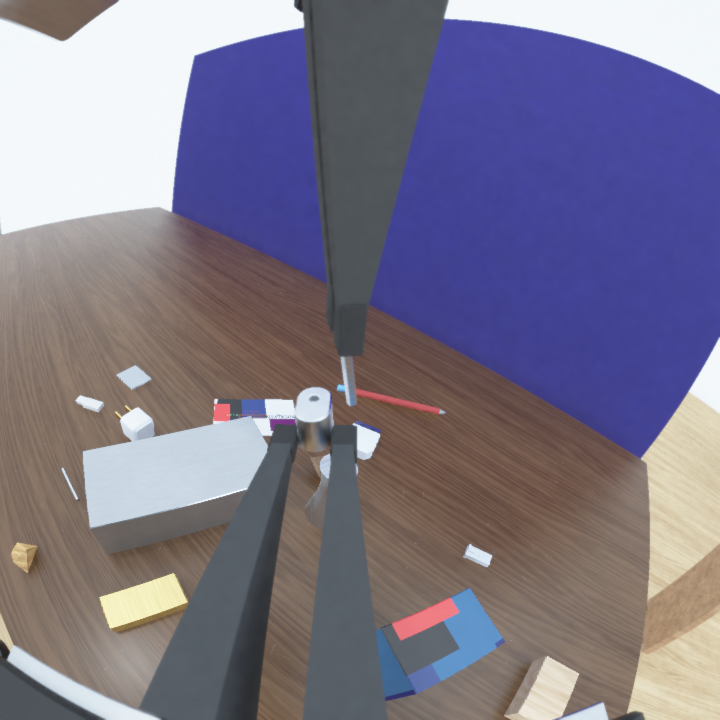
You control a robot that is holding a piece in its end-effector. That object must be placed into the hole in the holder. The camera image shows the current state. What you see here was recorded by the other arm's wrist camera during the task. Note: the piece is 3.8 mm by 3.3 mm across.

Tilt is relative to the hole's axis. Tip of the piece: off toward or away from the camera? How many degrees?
Away, 9.0°
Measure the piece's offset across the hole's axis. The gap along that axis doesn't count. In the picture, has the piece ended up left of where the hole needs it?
No
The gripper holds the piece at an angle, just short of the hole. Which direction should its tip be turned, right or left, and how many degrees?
Left, 4.7 degrees
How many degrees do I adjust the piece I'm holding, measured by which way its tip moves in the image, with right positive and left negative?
-4.7°
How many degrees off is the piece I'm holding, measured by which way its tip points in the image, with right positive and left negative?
4.7°
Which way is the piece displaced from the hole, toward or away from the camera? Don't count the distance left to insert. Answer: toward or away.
toward
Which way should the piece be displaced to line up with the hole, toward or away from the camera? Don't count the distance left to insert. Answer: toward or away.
away
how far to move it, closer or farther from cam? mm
farther, 8 mm
